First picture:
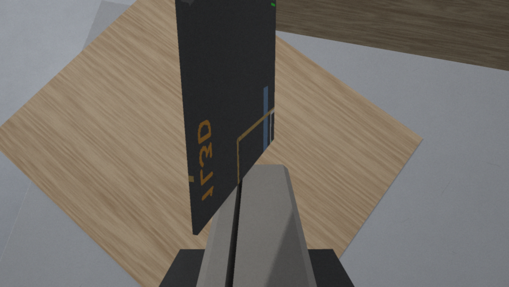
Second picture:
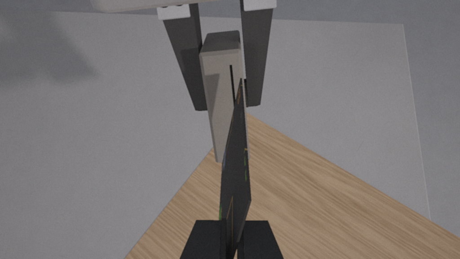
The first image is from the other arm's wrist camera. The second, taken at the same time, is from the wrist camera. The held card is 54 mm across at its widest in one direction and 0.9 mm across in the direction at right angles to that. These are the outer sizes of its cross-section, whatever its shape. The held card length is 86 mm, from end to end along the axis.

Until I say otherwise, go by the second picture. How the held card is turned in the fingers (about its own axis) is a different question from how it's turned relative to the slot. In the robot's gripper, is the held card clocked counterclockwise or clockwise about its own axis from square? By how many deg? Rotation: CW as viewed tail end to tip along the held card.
clockwise, 11 deg
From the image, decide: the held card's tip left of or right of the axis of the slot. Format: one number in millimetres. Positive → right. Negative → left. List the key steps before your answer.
Tip at (231, 124), slot at (235, 110)
Gap along the axis ≈ 11.6 mm
Pushed straight in, it lands at (231, 114)
Its miss has a component of 4.1 px left
Scale that way ≈ 1.72 px/mm
Offset = 4.1 / 1.72 = 2.4 mm
=> -2.4
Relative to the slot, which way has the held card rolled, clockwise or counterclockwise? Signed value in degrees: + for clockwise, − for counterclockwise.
16
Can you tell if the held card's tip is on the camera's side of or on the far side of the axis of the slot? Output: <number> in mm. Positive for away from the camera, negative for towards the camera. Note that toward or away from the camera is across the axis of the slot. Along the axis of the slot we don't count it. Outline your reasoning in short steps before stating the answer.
The second picture: tip at (231, 124), slot at (235, 110)
The first picture: tip at (246, 172), slot at (236, 219)
Let g be the gap along the axis, d the offset away from the second picture's camera, and s the offset to the right in the second picture
s ≈ -2.4 mm
In the second picture it looks 7.3 mm out along the axis: 0.44 g + 0.9 d + 0.01 s = 7.3
In the first picture it looks 10.9 mm out along the axis: 0.85 g + 0.52 d + 0.09 s = 10.9
Solving: g = 11.6 mm, d = 2.5 mm
=> 2.5
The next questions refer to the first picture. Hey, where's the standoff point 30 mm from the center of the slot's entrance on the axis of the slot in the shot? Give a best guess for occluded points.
(232, 97)
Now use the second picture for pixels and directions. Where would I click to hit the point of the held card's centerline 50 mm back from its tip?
(230, 185)
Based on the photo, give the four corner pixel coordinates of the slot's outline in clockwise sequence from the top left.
(229, 66), (232, 66), (240, 148), (238, 148)
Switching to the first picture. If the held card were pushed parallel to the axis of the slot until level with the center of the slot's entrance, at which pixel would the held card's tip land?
(246, 214)
